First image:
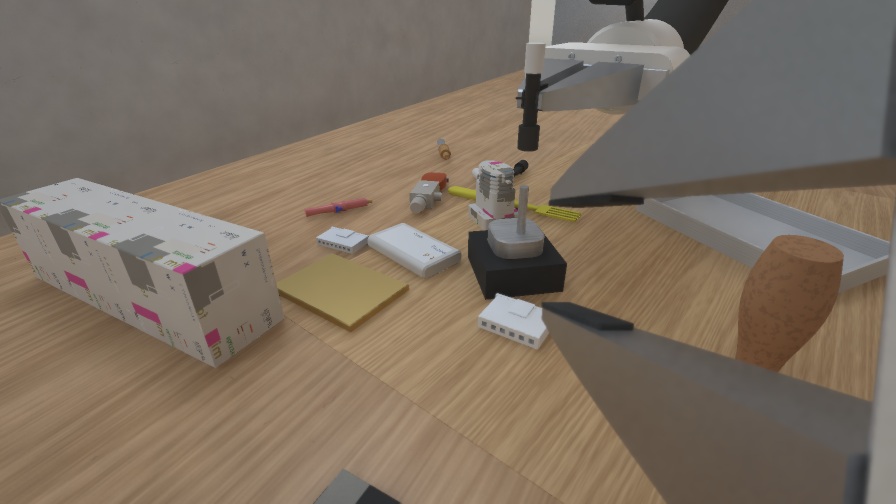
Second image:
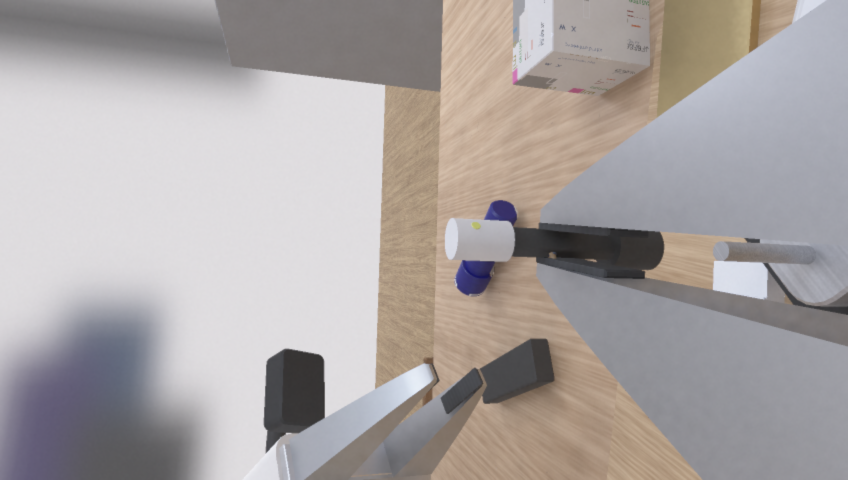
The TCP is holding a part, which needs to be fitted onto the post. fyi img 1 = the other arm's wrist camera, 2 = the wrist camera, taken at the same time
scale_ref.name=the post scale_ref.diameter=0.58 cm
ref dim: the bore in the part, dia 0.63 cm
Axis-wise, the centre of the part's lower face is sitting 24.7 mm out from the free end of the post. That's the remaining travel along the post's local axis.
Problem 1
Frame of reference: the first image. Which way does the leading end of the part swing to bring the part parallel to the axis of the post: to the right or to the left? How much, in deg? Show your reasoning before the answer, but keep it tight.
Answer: Leading end at (527,148)
50 mm back along its center line: (534,60)
If it were straight, that would be at (534,60)
The difference has a component of 0.0 px to the left
At about 1.83 px/mm, that's 0.0 / 1.83 = 0.0 mm
Its back end leans asin(0.0 / 50) = 0° that way
So: 0°
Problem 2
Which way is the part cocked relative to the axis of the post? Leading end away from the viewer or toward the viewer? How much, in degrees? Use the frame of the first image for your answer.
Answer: 0°
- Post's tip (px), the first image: (524,186)
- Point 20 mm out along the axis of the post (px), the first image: (526,156)
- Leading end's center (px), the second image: (649,247)
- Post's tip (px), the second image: (720,251)
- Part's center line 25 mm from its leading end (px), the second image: (569,244)
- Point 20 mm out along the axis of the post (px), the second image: (663,248)
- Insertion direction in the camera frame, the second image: [0.96, 0.04, 0.26]
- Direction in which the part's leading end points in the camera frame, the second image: [0.96, 0.04, 0.26]
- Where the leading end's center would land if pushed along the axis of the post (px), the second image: (720,251)
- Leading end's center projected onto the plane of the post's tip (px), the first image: (524,186)
